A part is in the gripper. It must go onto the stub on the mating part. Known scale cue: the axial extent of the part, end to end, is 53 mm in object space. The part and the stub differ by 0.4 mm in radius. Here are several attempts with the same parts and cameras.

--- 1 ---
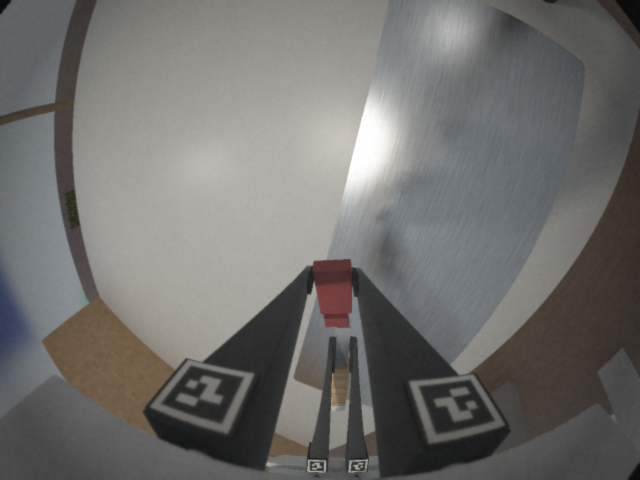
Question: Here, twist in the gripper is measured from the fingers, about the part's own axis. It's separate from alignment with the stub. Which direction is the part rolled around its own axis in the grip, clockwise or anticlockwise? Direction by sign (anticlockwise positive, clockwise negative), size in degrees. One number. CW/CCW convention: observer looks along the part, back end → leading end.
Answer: 2
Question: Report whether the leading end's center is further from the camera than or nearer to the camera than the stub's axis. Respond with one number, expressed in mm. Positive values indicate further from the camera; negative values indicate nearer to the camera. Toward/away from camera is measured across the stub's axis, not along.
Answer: -6.3
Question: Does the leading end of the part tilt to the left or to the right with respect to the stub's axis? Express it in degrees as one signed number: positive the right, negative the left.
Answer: 4
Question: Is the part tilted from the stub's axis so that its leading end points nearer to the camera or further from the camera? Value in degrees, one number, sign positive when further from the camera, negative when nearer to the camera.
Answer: 20
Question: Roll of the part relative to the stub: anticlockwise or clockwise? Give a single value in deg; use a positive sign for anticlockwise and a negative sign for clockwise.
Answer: -1
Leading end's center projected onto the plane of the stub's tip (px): (336, 327)
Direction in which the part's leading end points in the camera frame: [0.12, 0.75, 0.65]
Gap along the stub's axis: 9.5 mm

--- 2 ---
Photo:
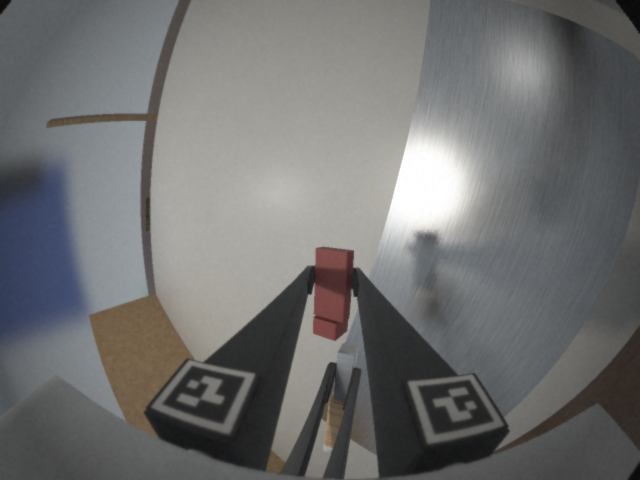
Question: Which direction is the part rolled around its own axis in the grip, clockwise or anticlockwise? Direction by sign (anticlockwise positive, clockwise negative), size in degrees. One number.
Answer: -29
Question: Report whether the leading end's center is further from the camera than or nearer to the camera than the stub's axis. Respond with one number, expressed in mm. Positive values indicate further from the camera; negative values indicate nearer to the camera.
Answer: 3.1
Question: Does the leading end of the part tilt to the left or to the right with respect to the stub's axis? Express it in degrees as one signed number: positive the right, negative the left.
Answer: 0
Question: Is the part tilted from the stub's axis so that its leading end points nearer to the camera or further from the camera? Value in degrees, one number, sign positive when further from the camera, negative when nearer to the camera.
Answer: -3
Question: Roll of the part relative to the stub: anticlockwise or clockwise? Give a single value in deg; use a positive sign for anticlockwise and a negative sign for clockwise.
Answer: -11
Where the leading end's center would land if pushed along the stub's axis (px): (329, 343)
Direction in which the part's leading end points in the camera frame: [-0.03, 0.99, 0.15]
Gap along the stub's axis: 8.7 mm

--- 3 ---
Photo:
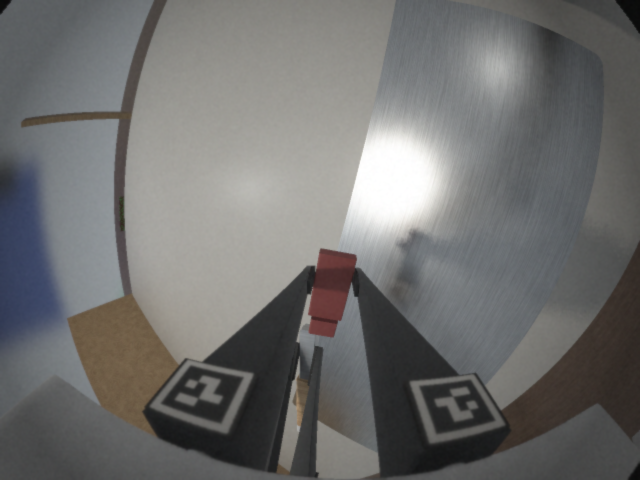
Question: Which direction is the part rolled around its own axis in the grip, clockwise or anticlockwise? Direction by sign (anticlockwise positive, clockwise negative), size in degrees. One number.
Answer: 0
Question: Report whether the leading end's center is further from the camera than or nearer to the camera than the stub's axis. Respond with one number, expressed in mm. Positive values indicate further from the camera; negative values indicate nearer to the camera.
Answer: -7.9
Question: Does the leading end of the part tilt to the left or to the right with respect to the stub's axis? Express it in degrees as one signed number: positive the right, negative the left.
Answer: -8
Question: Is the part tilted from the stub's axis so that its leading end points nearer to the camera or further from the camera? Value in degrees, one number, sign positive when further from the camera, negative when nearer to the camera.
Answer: 7
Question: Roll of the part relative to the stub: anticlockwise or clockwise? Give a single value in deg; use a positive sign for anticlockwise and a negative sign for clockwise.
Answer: 12
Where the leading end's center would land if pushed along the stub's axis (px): (321, 334)
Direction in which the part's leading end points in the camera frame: [-0.16, 0.93, 0.33]
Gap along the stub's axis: 4.7 mm

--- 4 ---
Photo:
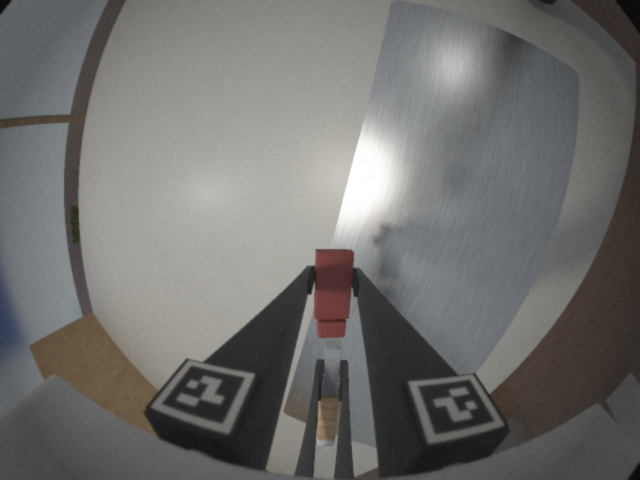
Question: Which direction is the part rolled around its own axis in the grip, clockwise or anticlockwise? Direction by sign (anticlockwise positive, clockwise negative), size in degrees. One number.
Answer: 9
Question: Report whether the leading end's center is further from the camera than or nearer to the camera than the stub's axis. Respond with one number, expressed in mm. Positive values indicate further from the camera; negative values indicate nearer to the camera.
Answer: -1.2
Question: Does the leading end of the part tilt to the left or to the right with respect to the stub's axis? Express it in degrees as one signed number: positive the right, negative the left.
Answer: -1
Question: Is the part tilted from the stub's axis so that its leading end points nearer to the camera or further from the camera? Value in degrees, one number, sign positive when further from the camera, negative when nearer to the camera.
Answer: 0
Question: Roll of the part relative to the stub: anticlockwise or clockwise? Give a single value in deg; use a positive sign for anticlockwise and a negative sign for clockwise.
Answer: 9
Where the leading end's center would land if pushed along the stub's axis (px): (329, 343)
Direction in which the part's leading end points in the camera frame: [-0.03, 0.98, 0.22]
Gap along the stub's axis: 10.1 mm

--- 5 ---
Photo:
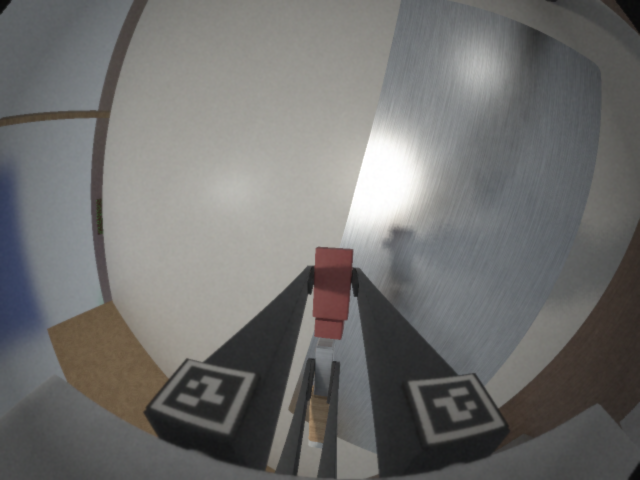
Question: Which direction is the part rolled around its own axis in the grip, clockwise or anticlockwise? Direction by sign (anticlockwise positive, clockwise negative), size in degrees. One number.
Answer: -7
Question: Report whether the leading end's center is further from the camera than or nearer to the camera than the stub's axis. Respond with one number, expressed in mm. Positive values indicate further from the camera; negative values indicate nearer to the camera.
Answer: -0.7
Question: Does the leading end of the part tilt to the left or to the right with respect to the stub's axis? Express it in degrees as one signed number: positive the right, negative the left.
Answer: 0
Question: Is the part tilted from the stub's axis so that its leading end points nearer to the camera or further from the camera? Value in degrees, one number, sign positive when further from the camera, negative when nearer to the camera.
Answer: -6
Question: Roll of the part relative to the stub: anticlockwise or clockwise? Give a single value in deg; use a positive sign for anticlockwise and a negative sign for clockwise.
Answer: -1
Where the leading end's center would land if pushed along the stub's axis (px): (328, 343)
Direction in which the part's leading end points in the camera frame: [-0.04, 0.99, 0.12]
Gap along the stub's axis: 8.1 mm

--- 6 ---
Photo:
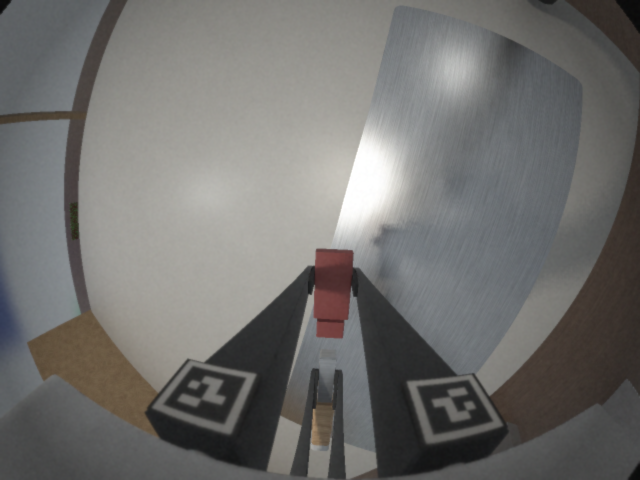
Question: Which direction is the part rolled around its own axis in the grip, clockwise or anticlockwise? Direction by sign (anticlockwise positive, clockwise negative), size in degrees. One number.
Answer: 0
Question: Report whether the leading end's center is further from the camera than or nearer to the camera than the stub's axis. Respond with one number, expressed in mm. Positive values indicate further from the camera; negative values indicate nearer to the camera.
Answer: 0.0
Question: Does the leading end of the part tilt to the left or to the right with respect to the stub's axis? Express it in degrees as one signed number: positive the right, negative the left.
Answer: 0
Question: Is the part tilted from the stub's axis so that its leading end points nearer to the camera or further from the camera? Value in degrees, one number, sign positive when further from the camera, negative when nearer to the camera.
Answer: 0
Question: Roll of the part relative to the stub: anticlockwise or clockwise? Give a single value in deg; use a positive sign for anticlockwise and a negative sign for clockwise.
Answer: 0
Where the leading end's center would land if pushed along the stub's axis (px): (328, 353)
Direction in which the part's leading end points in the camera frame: [-0.03, 0.98, 0.22]
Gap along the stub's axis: 17.9 mm

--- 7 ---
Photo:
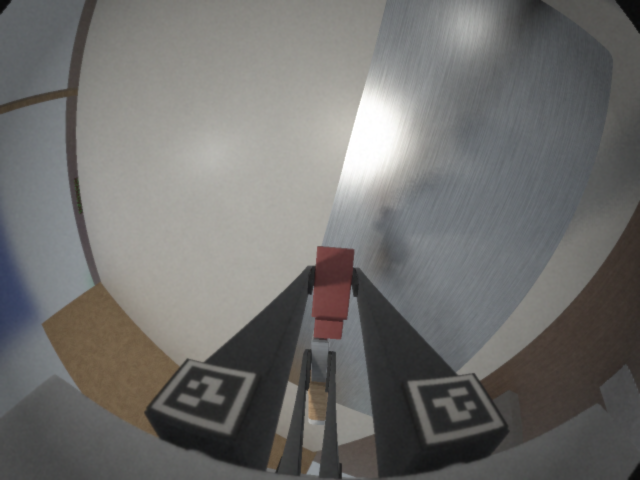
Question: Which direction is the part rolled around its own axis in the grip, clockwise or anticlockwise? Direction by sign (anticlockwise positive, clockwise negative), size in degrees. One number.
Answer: 0
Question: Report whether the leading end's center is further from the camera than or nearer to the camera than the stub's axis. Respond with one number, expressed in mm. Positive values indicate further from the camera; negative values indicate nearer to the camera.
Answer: -3.8
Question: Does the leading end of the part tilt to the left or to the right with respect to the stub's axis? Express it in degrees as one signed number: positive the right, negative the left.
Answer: -3
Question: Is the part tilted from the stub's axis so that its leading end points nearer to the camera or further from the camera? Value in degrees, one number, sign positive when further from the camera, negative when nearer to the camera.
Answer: -19
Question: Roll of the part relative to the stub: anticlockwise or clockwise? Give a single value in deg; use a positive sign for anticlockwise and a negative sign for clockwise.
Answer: 2
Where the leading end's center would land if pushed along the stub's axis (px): (327, 339)
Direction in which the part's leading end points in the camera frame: [-0.08, 0.99, 0.07]
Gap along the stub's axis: 5.6 mm
